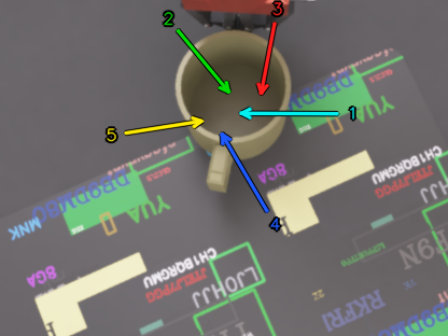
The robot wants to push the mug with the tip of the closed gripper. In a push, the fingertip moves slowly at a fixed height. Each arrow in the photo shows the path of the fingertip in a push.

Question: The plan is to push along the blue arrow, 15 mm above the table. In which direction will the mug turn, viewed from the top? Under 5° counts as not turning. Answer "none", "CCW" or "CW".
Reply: CW
